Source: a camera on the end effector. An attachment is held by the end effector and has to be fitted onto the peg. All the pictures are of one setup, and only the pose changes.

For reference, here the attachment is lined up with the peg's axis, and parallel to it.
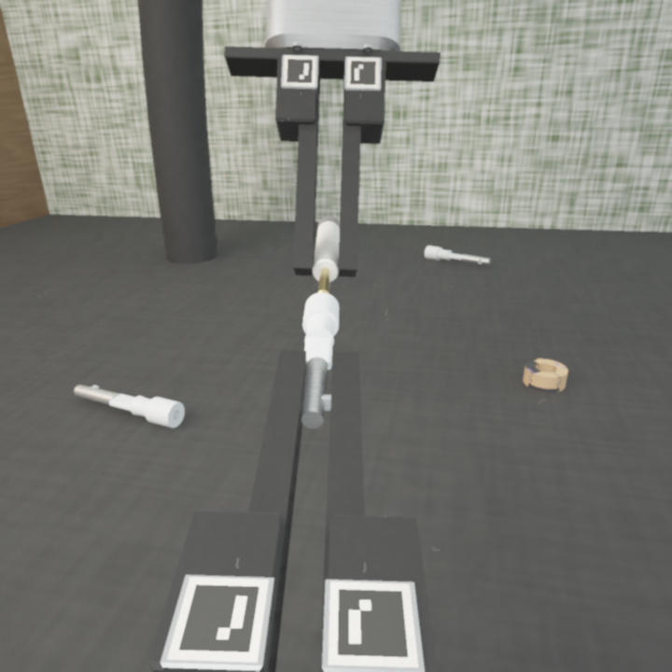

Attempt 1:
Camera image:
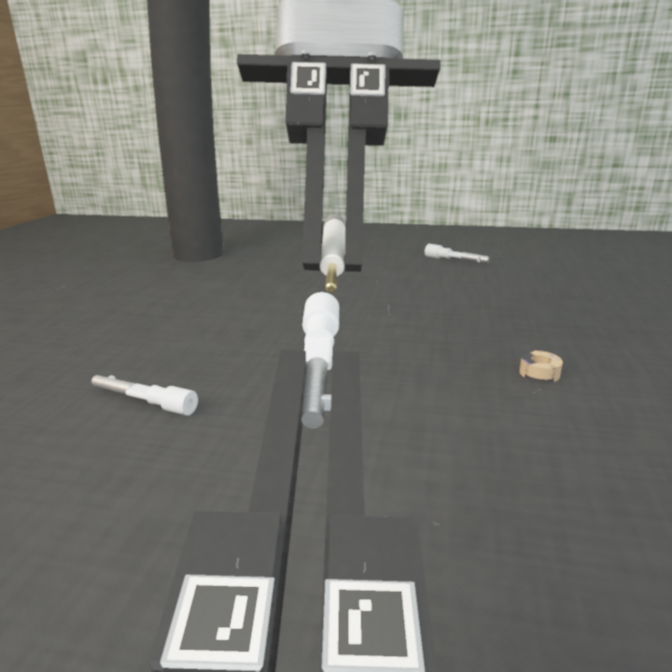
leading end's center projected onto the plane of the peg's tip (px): (324, 280)
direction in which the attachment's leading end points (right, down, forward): [0.02, -0.52, 0.85]

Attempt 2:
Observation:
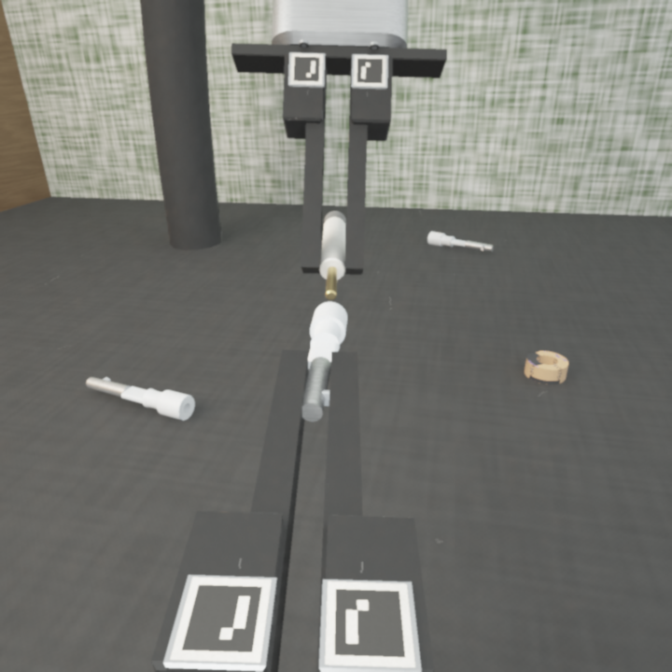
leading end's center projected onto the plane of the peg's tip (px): (331, 298)
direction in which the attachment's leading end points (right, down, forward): [0.07, -0.43, 0.90]

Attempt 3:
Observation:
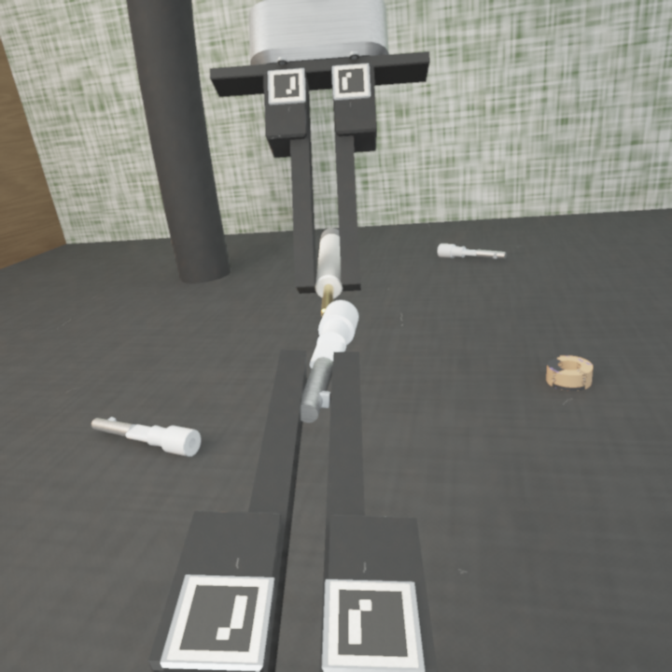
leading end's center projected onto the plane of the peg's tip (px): (341, 314)
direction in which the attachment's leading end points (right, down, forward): [0.15, -0.44, 0.88]

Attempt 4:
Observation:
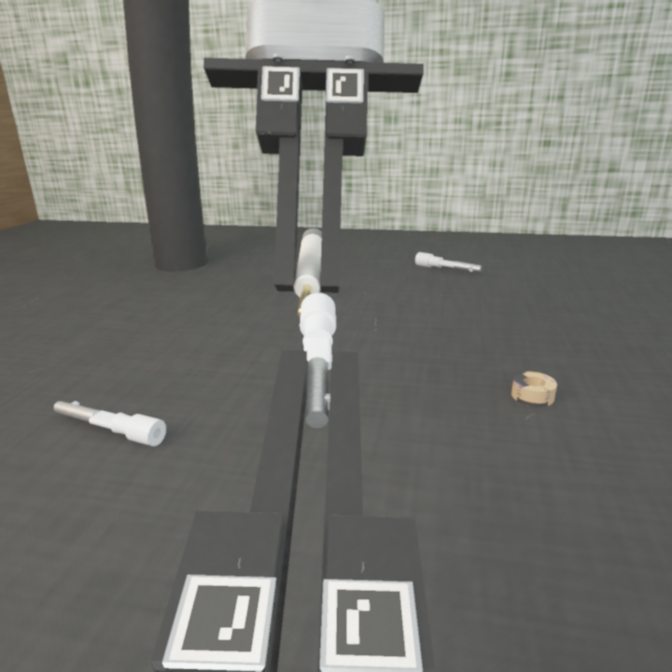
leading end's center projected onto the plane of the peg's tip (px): (318, 306)
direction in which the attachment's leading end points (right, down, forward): [-0.02, -0.52, 0.86]

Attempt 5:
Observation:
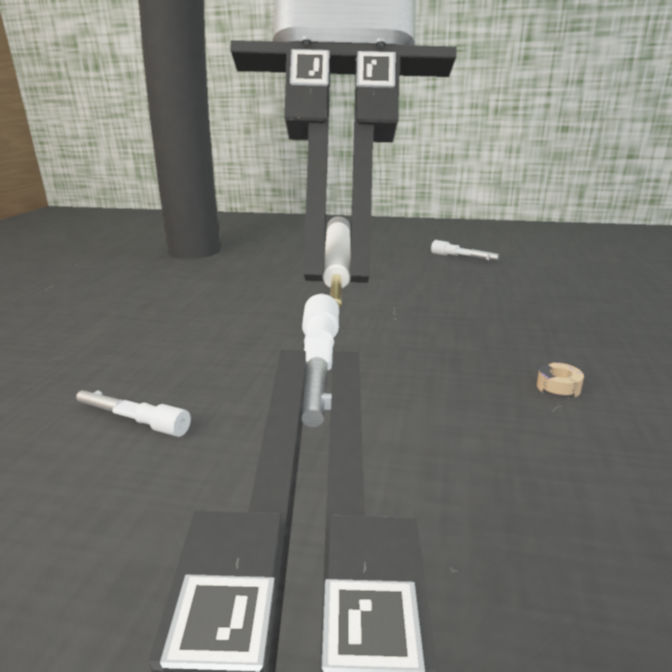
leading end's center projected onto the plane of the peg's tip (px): (321, 308)
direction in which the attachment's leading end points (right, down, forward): [0.02, -0.50, 0.86]

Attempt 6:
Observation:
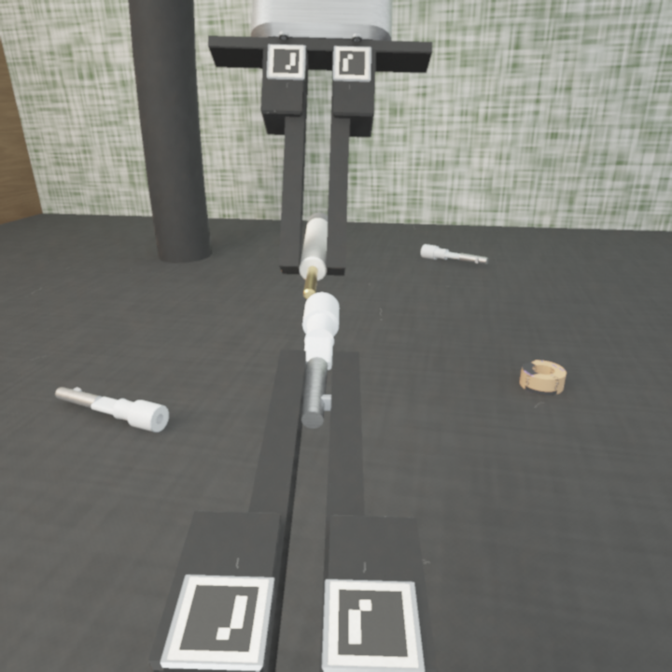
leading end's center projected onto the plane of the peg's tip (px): (322, 305)
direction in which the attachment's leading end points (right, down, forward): [0.02, -0.52, 0.85]

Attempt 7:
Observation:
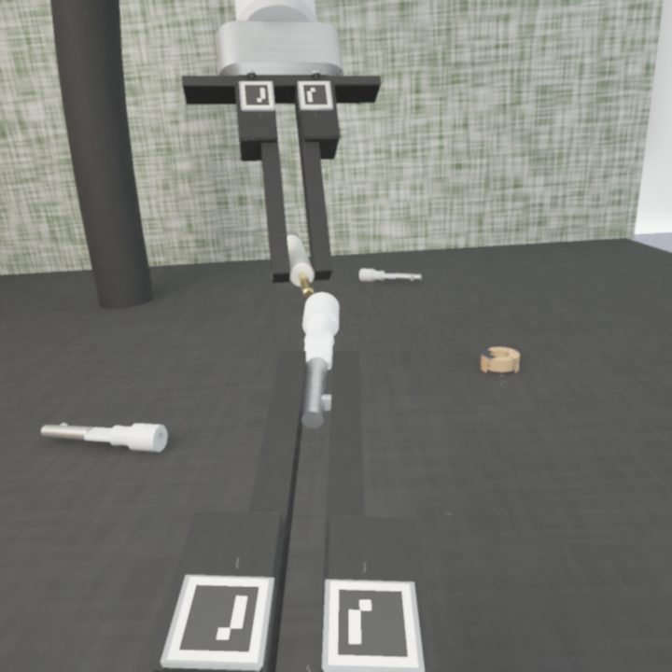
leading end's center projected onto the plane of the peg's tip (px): (314, 287)
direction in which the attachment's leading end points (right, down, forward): [0.02, -0.52, 0.85]
